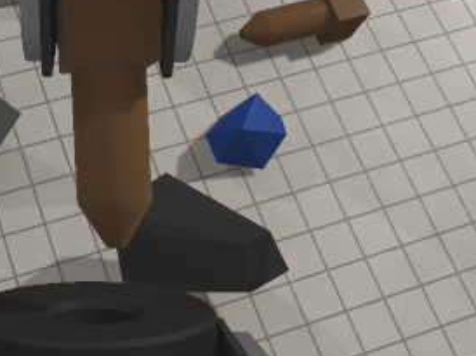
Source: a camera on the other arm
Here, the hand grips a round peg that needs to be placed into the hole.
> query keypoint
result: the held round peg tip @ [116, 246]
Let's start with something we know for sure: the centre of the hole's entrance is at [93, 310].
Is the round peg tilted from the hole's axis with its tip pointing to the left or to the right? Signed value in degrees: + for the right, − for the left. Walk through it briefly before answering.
Tip at [116, 246]
30 mm back along its center line: [108, 84]
If it were straight, that would be at [115, 84]
The difference has a component of 7.0 px to the left
At about 5.47 px/mm, that's 7.0 / 5.47 = 1.3 mm
Its back end leans asin(1.3 / 30) = 2° that way, so its tip points to the right
Answer: 2

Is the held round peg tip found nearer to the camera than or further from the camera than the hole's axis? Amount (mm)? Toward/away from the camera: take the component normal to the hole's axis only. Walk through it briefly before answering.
Tip at [116, 246], hole at [93, 310]
Gap along the axis ≈ 13.0 mm
Pushed straight in, it lands at [116, 315]
Its miss has a component of 4.0 px nearer to the camera
Scale that way ≈ 1.33 px/mm
Offset = 4.0 / 1.33 = 3.0 mm
Answer: nearer, 3.0 mm

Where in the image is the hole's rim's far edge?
[94, 300]

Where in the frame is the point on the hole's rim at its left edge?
[50, 310]

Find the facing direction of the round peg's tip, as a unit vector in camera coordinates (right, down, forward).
[0.05, 1.00, 0.08]
